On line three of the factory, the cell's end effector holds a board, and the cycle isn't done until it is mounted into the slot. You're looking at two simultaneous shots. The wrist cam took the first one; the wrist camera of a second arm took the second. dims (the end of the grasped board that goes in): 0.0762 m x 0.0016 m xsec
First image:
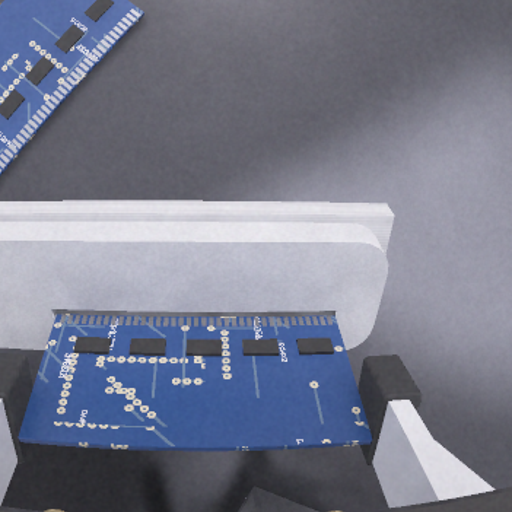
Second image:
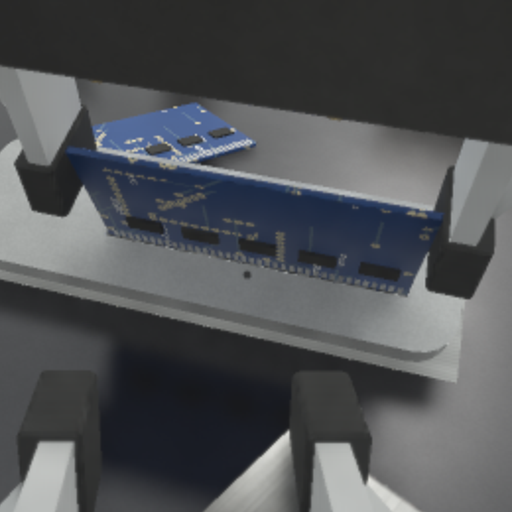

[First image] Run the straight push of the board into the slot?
Yes. It's lined up and straight, so guide it straight in.
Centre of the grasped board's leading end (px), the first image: (195,318)
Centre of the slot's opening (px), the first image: (194,316)
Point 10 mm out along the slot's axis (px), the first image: (194,342)
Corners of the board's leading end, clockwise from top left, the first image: (62,313), (329,315), (328,319), (63,318)
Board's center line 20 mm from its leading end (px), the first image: (195,372)
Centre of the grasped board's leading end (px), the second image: (252,260)
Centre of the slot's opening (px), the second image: (251,258)
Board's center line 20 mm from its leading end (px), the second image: (248,227)
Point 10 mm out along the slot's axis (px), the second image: (249,243)
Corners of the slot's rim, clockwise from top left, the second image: (111,224), (407,284), (406,296), (107,234)
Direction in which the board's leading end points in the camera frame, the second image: [0.11, 0.45, 0.88]
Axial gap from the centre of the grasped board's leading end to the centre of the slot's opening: 0.2 mm
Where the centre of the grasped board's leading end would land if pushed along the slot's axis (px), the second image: (252,260)
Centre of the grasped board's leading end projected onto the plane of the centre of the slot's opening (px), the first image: (195,318)
